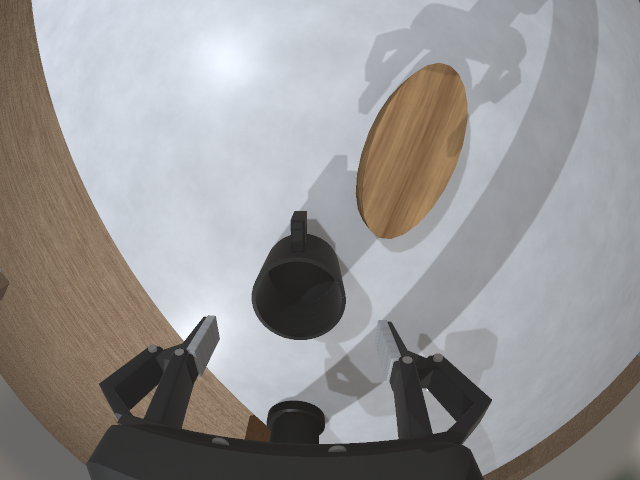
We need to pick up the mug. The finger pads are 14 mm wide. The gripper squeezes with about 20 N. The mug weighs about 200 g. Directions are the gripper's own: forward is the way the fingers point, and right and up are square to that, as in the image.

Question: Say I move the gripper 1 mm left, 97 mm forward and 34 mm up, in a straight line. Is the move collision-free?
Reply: Yes

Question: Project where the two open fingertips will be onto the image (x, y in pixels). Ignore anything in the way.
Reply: (249, 228) and (355, 229)

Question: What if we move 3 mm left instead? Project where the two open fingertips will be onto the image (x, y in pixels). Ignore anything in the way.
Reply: (213, 327) and (370, 332)

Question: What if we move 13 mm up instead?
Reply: (214, 307) and (378, 311)
